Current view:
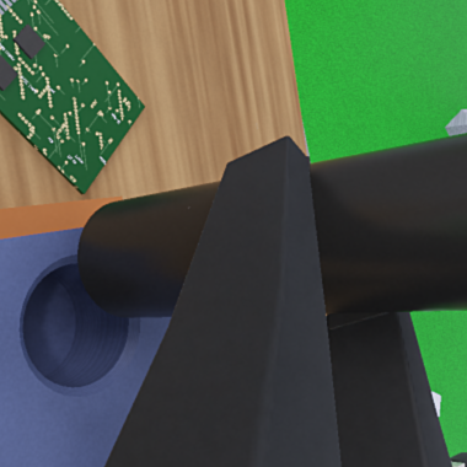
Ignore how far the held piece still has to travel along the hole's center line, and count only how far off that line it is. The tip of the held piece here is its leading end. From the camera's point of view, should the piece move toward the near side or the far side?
Toward the near side.

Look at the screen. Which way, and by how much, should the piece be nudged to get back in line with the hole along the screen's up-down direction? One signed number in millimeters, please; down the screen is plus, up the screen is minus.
+14.6 mm

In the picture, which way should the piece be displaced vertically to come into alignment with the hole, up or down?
Down
